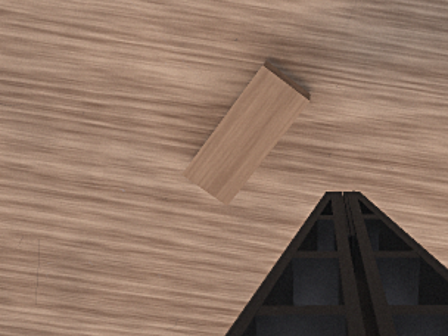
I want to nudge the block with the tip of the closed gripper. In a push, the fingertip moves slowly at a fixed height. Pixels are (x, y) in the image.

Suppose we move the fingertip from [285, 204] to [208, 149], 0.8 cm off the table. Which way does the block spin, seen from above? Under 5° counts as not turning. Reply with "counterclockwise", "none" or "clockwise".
clockwise
